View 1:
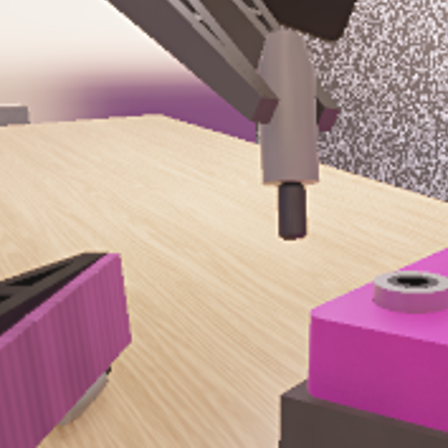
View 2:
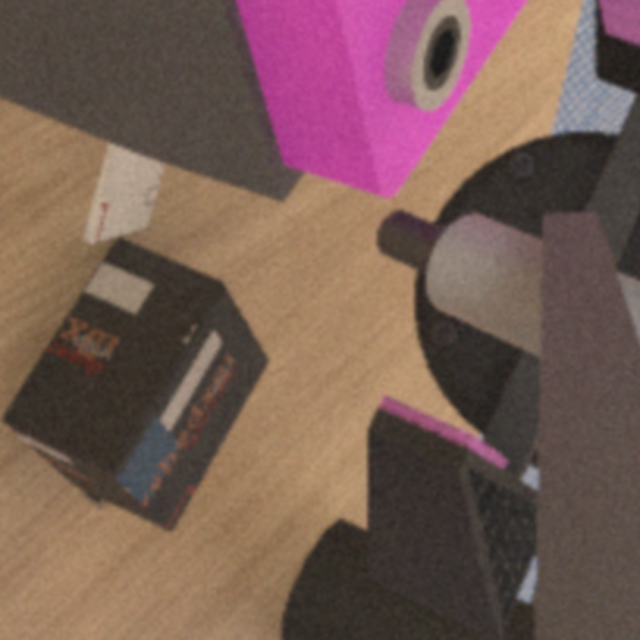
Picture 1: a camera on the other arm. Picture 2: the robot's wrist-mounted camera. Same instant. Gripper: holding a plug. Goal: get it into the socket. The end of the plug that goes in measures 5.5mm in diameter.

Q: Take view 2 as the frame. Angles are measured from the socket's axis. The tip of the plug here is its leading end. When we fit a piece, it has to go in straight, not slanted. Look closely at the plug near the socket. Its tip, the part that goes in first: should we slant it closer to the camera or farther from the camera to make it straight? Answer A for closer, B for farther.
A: A

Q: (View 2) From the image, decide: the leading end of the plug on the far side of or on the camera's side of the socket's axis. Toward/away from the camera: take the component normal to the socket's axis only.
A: Camera's side

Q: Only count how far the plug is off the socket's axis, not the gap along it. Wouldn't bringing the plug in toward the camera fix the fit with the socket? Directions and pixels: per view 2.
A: No
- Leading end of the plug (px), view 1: (293, 239)
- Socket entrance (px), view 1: (413, 281)
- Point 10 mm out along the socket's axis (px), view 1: (415, 228)
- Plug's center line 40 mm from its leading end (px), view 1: (284, 39)
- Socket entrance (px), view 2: (442, 53)
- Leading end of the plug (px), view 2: (388, 230)
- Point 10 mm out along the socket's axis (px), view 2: (516, 73)
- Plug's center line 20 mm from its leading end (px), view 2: (525, 291)
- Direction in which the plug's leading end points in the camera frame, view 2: [-0.75, -0.27, 0.60]
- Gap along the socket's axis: 5.4 mm
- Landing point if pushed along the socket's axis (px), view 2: (347, 216)
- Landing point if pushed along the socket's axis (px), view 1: (292, 266)
